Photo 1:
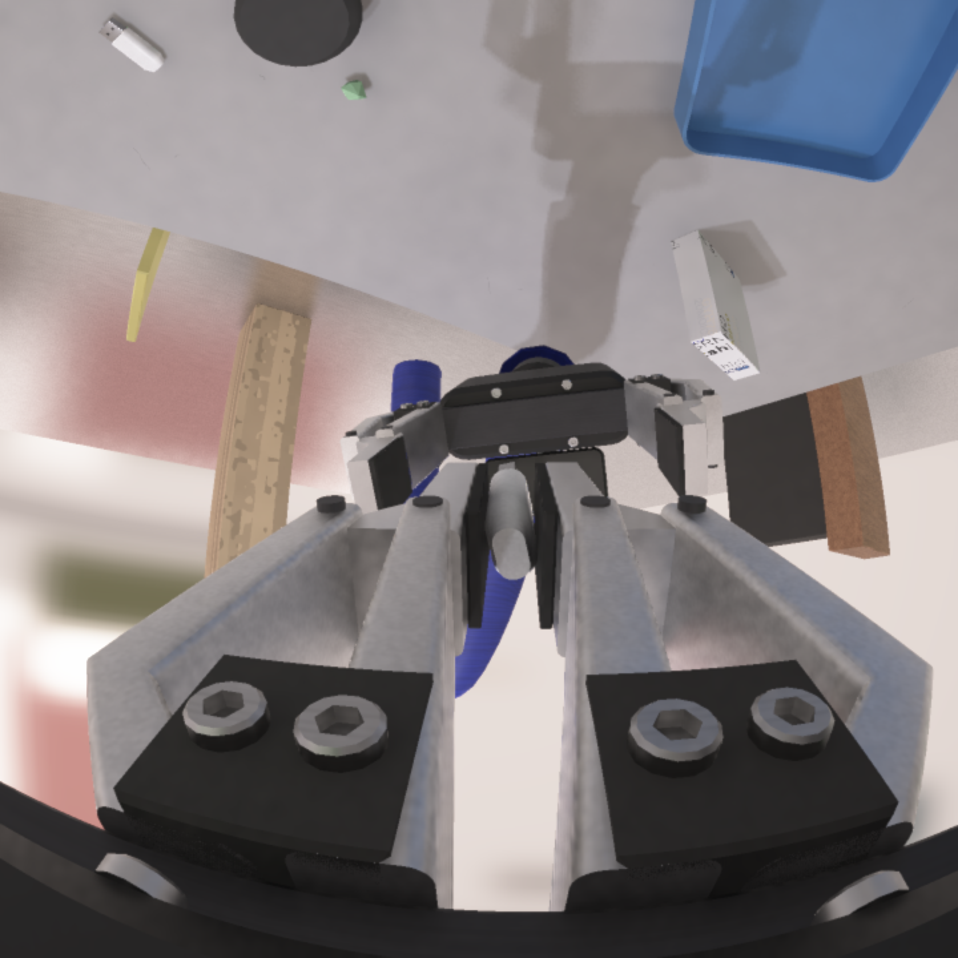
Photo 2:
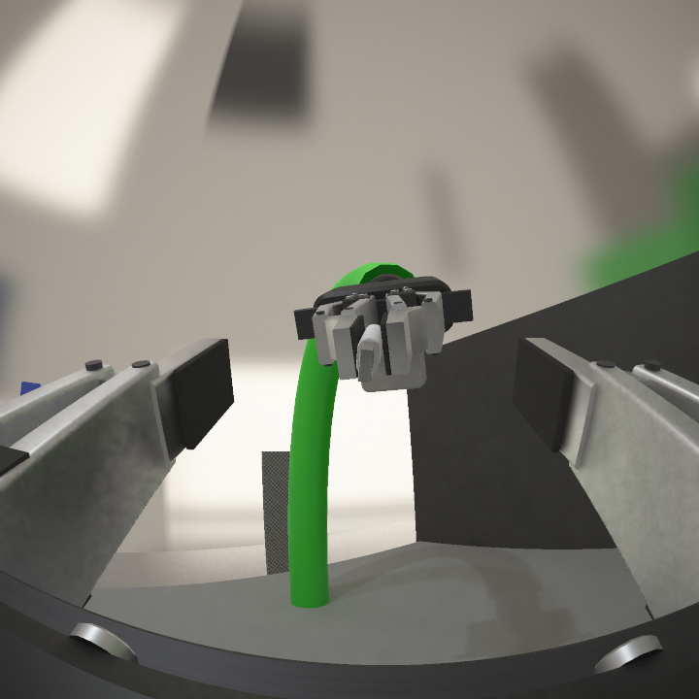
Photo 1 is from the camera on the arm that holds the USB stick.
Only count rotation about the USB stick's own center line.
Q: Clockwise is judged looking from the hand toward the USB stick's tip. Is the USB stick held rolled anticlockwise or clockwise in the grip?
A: anticlockwise
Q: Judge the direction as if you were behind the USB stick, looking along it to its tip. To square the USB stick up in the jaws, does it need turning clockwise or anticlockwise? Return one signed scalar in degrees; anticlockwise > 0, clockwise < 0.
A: -12
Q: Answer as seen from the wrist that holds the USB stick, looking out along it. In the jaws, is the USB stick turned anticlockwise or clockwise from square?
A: anticlockwise
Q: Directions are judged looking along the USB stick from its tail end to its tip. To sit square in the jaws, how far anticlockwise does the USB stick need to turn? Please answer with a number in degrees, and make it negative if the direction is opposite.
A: -12
